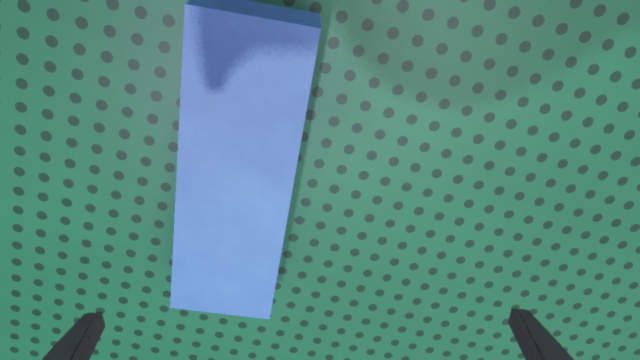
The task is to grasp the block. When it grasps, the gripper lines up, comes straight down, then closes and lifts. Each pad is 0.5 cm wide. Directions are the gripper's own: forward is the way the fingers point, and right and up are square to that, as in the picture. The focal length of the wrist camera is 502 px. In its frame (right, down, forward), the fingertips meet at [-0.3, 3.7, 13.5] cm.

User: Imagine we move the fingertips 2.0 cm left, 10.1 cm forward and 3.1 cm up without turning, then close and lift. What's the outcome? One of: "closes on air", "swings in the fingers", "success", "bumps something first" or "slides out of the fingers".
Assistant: closes on air
